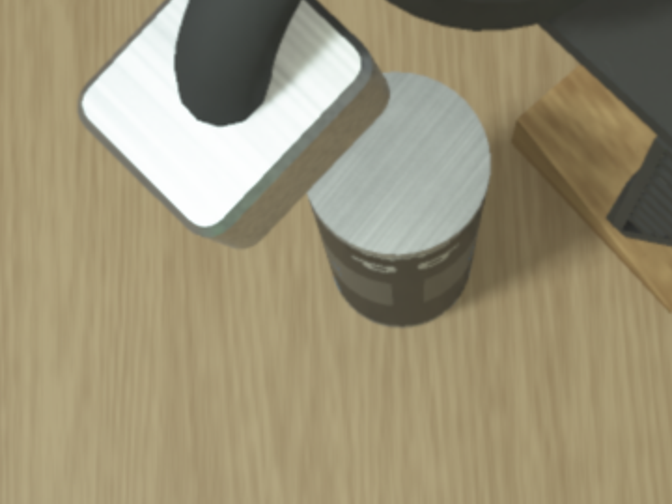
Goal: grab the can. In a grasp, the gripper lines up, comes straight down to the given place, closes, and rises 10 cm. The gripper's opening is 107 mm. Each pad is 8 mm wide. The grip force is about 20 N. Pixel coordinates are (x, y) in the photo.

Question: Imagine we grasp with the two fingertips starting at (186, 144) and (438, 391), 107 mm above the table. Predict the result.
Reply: The fingers miss it, and close on air.
